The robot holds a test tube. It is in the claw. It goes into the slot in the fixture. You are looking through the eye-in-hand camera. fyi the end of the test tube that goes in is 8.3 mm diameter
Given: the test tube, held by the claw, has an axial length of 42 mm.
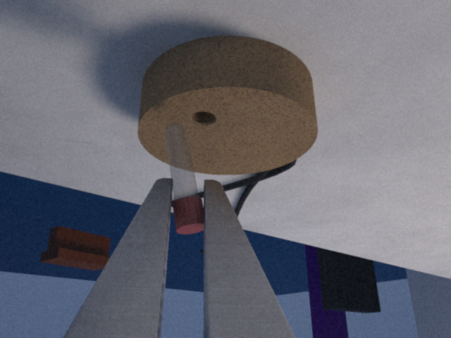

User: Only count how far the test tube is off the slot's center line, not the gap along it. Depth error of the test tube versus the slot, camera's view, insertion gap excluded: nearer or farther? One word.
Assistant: nearer
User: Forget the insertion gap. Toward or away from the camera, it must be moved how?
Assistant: Away from the camera
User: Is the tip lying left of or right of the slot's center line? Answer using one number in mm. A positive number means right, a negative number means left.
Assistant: -11
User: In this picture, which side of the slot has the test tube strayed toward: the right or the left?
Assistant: It has strayed toward the left.
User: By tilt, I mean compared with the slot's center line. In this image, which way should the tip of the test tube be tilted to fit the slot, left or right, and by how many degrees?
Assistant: Right, 11 degrees
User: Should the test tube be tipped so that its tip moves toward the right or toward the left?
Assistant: Its tip should move toward the right.
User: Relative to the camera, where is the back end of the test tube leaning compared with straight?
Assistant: Toward the camera
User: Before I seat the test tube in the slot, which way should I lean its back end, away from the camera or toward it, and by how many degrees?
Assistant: Away from the camera, by 3 degrees.
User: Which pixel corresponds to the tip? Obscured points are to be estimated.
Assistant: [174, 124]
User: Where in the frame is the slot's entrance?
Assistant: [203, 118]
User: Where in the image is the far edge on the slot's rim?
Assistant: [202, 124]
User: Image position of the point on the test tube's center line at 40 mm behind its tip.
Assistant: [190, 223]
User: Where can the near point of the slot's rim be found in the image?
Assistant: [203, 112]
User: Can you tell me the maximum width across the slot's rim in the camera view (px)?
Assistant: 23 px
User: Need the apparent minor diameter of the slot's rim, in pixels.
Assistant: 12 px
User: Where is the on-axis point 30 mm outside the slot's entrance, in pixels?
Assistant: [201, 187]
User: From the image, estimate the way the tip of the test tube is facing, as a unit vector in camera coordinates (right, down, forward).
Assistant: [-0.19, -0.88, 0.43]
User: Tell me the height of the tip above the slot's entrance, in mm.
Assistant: 8 mm
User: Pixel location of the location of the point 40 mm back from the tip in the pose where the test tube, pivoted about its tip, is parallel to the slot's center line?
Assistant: [168, 226]
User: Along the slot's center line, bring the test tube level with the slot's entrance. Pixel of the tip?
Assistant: [175, 107]
